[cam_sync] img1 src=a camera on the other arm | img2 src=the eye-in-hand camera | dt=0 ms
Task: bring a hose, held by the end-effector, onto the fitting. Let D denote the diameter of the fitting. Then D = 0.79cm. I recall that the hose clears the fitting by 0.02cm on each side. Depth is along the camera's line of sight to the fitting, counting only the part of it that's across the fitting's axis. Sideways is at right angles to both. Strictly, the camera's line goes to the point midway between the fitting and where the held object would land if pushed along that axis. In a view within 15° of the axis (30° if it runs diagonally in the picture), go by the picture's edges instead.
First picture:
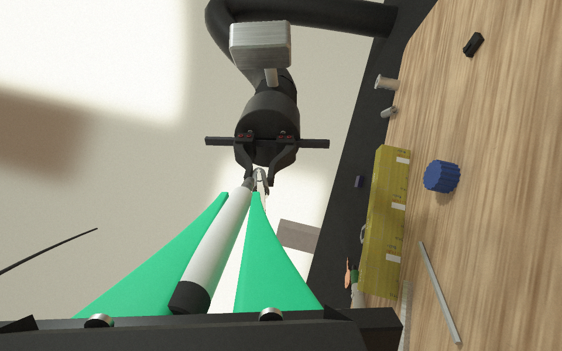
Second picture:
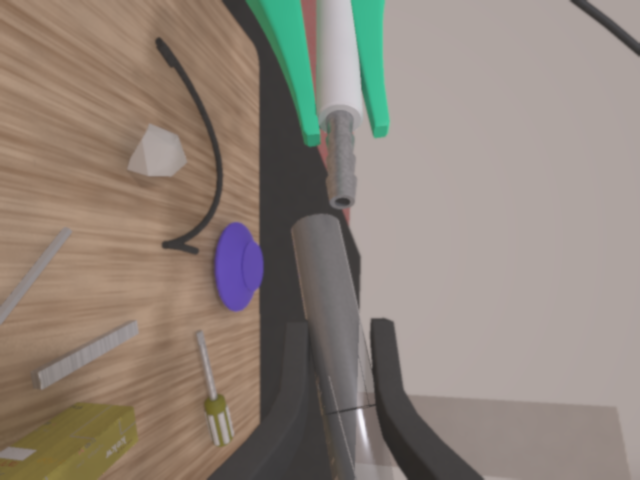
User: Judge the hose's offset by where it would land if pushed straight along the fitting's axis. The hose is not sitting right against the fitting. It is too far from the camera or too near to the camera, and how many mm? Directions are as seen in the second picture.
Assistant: Too far from the camera, by 9.3 mm.
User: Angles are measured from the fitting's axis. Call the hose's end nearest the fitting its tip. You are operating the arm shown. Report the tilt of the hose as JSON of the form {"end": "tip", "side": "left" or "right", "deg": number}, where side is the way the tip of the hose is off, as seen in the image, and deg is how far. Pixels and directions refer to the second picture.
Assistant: {"end": "tip", "side": "left", "deg": 10}
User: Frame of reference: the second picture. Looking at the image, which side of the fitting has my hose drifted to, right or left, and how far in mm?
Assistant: Left, 7.0 mm
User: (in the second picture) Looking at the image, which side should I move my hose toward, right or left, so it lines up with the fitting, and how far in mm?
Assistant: Right, 7.0 mm
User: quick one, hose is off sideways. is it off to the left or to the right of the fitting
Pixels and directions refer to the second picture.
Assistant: to the left
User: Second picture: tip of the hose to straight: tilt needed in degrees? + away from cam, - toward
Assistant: +2°
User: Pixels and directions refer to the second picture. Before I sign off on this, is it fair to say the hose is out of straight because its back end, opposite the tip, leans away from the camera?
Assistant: Yes
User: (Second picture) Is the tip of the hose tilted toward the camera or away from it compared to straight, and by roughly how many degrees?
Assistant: Toward the camera, 2°
